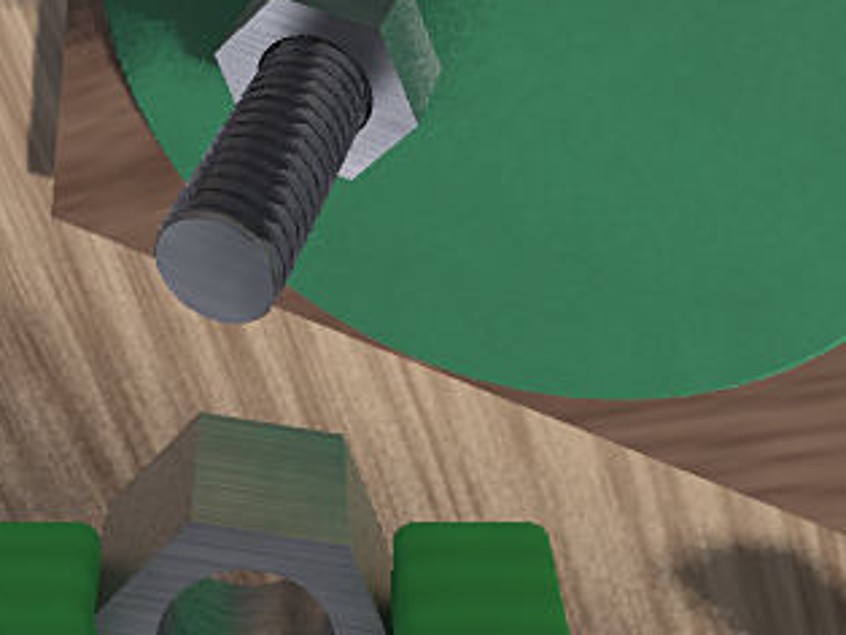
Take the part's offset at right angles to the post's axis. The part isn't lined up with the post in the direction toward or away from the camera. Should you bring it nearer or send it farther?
Nearer

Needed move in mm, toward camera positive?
5 mm

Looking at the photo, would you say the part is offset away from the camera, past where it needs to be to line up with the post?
Yes

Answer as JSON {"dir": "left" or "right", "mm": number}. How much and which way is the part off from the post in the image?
{"dir": "right", "mm": 7}

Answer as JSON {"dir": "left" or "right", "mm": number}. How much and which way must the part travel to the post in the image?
{"dir": "left", "mm": 7}

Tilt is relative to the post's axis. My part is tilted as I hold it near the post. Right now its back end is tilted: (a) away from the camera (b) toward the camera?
b

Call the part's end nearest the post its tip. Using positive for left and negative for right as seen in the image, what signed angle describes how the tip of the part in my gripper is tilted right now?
16.7°

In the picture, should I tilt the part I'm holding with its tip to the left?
No

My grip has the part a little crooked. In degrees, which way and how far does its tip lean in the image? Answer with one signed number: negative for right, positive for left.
16.7°
